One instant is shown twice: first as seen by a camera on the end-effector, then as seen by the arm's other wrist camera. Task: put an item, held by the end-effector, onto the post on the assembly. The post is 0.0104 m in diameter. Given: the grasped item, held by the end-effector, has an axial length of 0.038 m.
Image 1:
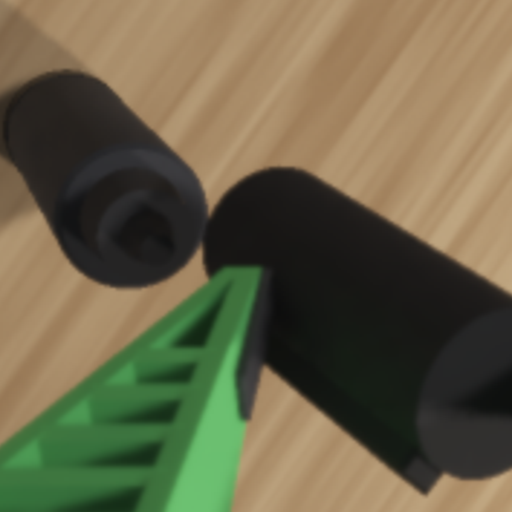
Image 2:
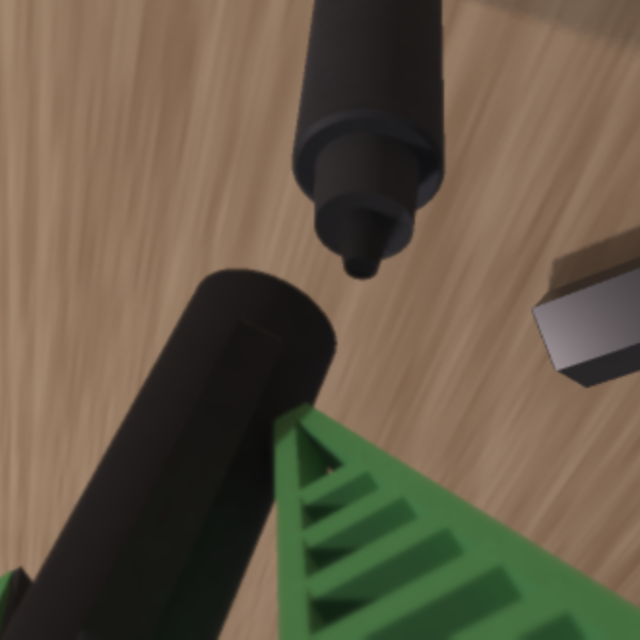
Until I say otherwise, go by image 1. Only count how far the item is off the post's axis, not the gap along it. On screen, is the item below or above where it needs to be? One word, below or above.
above
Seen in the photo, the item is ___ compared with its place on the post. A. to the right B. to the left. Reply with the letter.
A
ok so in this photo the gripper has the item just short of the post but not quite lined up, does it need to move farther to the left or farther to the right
farther to the left
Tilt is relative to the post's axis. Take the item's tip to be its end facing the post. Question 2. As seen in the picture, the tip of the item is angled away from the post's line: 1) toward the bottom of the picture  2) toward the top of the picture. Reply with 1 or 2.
2
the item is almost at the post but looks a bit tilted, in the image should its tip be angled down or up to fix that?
its tip should be angled down.
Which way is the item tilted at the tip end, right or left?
Left
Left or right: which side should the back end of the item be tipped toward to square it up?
Left
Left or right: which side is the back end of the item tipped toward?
Right
